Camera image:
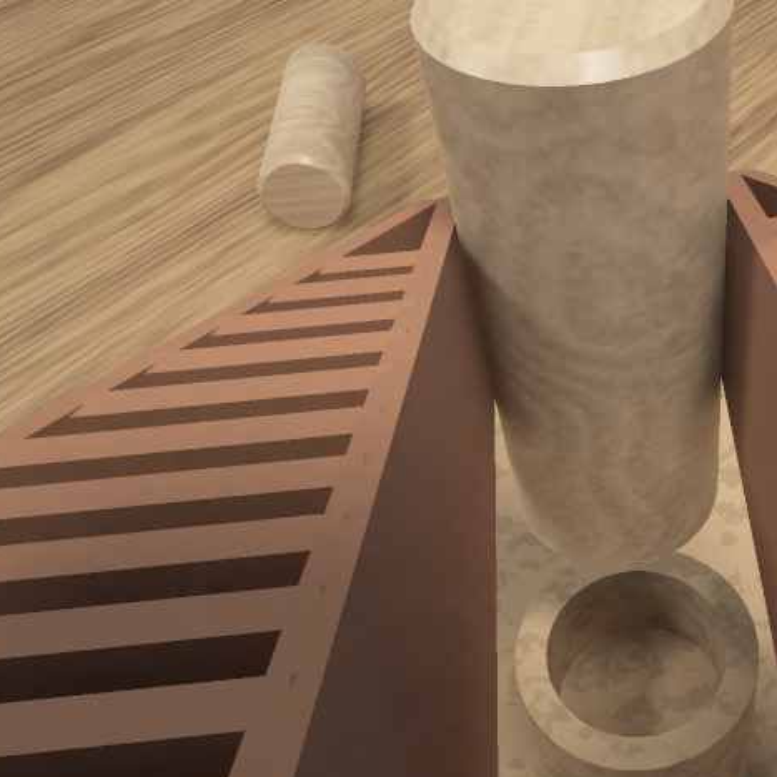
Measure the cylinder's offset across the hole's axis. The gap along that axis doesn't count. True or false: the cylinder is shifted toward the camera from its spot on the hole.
False
